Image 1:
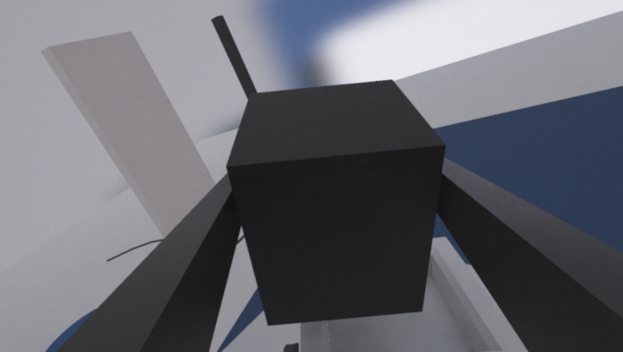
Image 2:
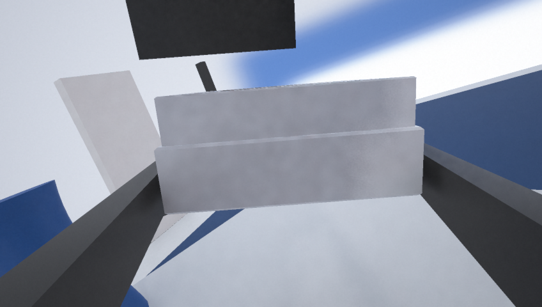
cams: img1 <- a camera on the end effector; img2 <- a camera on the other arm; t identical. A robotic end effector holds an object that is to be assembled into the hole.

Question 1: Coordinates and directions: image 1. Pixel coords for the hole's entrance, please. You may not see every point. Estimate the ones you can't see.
(390, 296)

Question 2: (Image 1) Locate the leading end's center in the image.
(336, 261)

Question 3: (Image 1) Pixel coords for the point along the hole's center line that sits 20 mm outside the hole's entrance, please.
(390, 246)

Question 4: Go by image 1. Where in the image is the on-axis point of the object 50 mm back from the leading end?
(327, 119)

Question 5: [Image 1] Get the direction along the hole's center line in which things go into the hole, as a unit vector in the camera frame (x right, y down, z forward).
[0.10, 0.92, 0.39]

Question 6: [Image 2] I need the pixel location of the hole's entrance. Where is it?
(279, 86)

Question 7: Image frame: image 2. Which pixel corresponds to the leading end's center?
(227, 49)

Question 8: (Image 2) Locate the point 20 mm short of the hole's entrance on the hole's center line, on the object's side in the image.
(275, 21)

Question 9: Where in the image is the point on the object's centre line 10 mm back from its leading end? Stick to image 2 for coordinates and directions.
(223, 16)

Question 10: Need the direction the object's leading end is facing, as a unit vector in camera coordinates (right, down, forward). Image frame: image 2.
[0.07, 0.92, 0.39]

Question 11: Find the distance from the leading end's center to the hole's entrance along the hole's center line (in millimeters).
13.5 mm

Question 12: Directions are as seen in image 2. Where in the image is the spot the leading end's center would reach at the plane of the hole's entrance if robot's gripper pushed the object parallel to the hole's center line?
(231, 89)

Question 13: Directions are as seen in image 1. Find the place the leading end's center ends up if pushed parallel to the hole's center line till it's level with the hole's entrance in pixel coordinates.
(339, 293)

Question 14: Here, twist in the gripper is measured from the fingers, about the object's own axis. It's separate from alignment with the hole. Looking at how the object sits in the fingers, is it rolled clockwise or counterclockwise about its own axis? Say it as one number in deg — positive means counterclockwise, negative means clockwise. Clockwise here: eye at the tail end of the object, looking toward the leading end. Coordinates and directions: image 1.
0

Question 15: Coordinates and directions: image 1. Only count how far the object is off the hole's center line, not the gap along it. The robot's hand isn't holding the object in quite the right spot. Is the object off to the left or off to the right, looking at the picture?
It's off to the left.

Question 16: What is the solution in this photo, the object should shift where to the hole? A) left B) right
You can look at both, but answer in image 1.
B

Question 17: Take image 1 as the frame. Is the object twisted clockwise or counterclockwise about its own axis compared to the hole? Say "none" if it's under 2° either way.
none

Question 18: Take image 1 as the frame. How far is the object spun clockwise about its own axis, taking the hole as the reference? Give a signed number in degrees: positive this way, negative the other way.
+1

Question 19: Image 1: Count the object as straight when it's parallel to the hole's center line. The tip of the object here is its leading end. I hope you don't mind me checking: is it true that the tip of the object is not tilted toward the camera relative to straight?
Yes

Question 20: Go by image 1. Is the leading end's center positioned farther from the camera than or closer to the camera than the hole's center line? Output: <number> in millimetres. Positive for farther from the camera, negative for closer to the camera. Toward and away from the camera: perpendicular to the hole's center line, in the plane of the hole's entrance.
+1.7

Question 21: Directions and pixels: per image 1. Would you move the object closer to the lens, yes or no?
Yes

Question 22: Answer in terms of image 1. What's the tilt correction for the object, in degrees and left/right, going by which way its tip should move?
2° right

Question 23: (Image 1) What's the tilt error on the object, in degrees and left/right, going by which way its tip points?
2° left

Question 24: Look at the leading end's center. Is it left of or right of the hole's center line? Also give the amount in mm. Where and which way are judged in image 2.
left, 16.4 mm

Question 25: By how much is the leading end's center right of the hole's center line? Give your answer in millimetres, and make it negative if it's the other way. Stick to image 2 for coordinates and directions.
-16.4
